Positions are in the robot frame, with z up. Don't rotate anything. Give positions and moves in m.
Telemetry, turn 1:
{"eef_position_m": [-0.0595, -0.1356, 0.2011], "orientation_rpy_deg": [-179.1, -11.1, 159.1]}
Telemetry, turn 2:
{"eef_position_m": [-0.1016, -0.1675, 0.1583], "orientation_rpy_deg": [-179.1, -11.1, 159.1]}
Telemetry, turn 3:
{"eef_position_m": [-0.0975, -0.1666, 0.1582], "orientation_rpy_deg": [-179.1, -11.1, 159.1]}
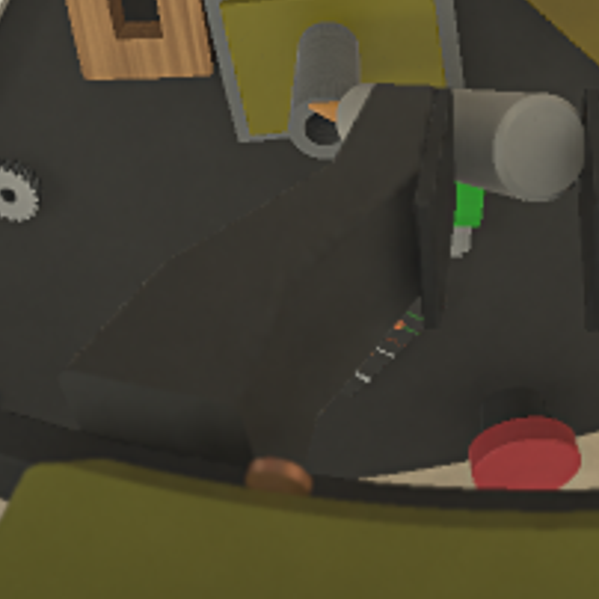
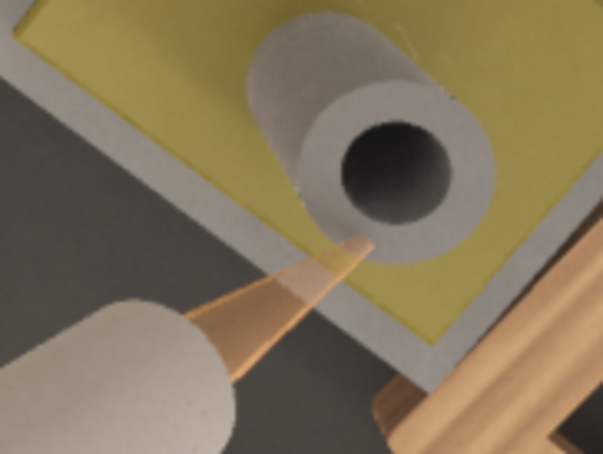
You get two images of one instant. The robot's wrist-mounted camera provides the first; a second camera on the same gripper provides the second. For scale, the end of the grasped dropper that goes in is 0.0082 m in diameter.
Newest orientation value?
[-179.1, -11.1, 159.1]
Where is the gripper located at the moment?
[-0.0975, -0.1666, 0.1582]
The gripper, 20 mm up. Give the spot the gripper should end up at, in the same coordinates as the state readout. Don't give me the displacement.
[-0.0975, -0.1666, 0.1782]
